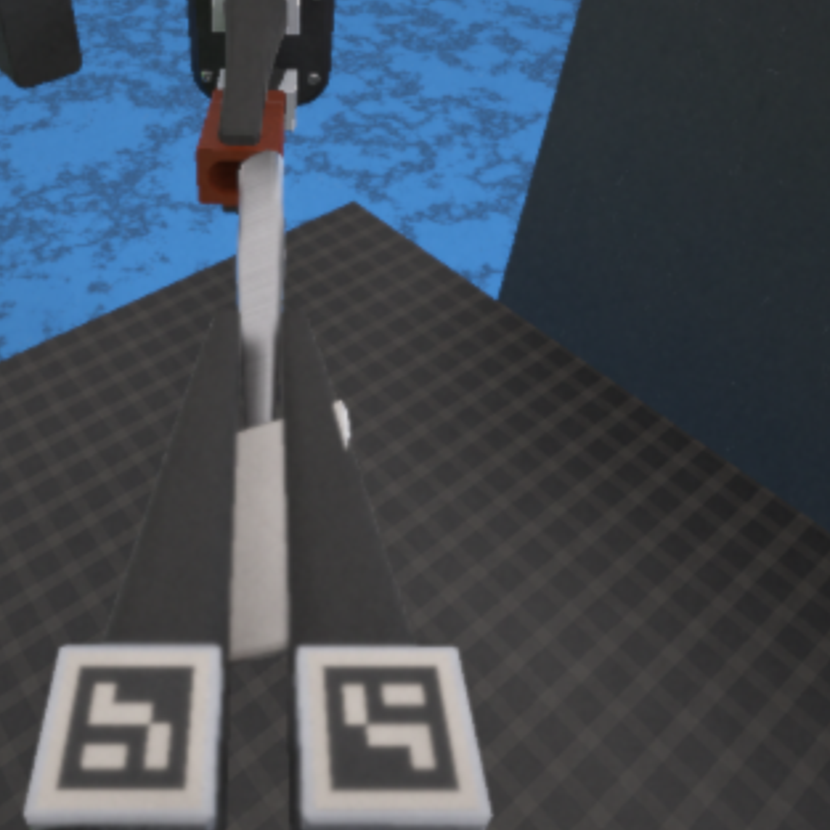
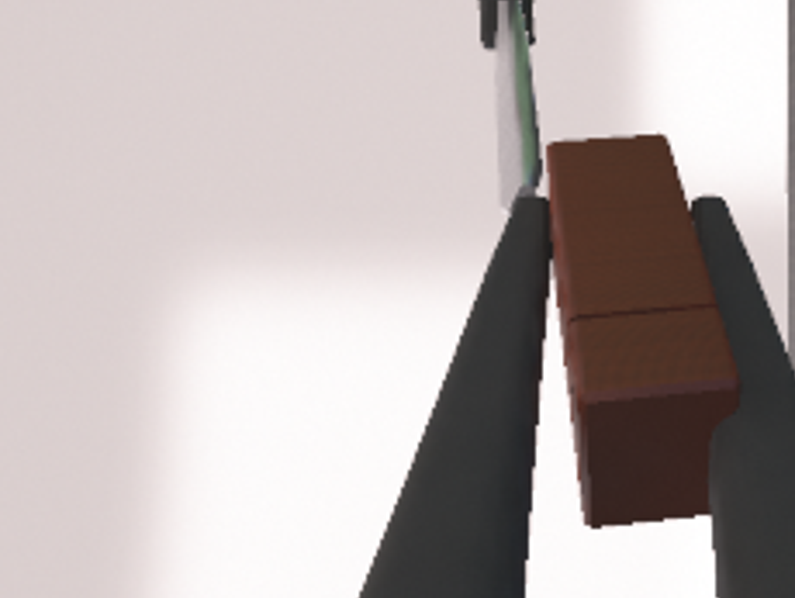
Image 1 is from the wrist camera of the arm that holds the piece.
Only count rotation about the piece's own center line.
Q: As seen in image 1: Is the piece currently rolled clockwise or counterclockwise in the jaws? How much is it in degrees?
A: 24° counterclockwise
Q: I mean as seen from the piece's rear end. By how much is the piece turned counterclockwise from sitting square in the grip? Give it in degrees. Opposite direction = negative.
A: 24
